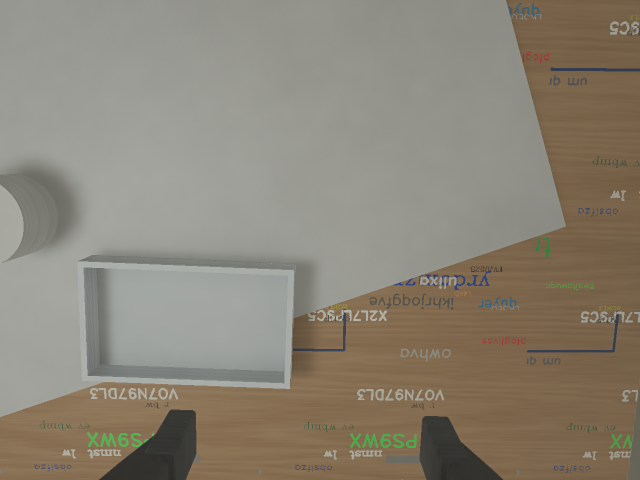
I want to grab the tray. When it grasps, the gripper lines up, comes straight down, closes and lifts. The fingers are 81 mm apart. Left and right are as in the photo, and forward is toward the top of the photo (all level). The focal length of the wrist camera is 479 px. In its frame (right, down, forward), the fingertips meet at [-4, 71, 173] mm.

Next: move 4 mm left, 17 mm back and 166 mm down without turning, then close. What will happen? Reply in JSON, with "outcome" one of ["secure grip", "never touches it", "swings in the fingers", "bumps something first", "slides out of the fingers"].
{"outcome": "secure grip"}

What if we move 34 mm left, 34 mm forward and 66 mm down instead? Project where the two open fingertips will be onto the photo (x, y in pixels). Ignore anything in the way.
[156, 292] and [323, 297]

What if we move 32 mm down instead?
[215, 391] and [404, 396]

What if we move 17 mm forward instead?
[194, 388] and [422, 393]

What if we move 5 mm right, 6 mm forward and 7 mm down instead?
[214, 408] and [430, 413]
